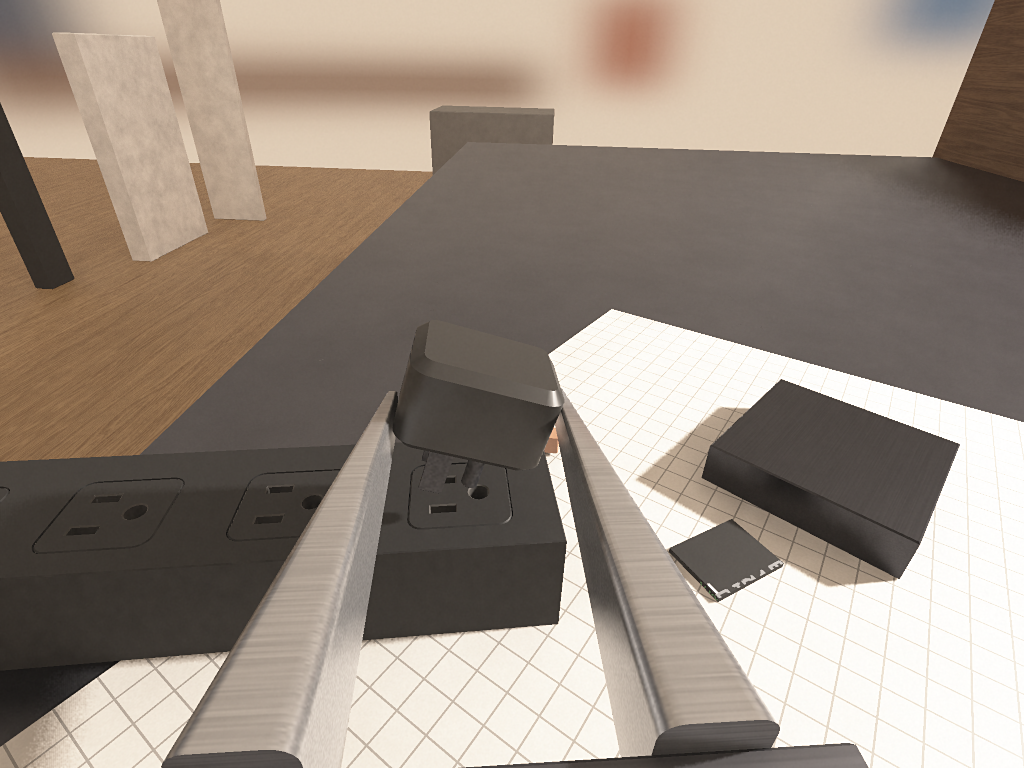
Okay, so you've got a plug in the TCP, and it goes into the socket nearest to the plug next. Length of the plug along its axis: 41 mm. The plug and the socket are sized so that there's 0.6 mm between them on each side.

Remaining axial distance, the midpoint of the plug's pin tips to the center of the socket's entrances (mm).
13.4 mm

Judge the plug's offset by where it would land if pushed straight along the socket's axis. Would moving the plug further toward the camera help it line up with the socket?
No

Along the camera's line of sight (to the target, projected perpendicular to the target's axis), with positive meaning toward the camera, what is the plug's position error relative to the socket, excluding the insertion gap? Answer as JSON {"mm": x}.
{"mm": 8.7}

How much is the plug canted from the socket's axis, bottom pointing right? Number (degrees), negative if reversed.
-17

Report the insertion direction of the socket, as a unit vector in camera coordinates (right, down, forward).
[-0.02, 0.85, 0.52]

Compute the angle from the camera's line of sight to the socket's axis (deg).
47

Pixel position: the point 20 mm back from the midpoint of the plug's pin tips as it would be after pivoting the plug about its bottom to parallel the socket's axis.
(445, 421)

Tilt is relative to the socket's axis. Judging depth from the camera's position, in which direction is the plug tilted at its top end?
Away from the camera's position

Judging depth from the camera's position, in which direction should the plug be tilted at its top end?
Toward the camera's position

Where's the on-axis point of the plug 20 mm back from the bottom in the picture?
(468, 422)

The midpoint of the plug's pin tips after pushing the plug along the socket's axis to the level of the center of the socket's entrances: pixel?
(450, 513)

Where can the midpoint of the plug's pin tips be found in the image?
(448, 479)

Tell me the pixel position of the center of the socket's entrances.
(459, 492)
